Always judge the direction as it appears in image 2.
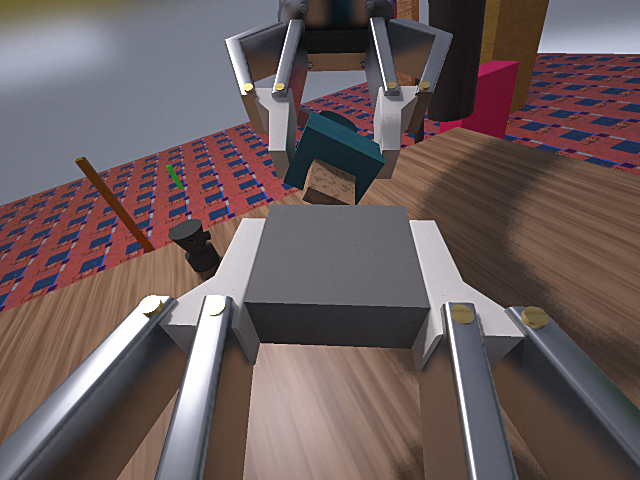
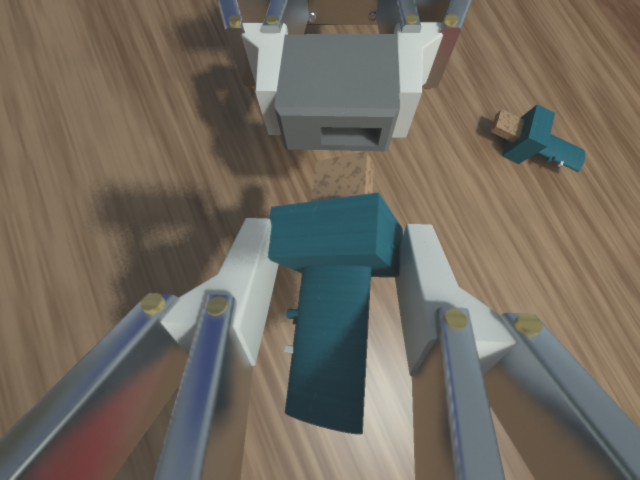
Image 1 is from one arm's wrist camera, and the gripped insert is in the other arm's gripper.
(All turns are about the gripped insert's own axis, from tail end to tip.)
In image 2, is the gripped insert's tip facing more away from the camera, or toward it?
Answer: Away
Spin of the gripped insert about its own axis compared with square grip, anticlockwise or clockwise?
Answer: Anticlockwise
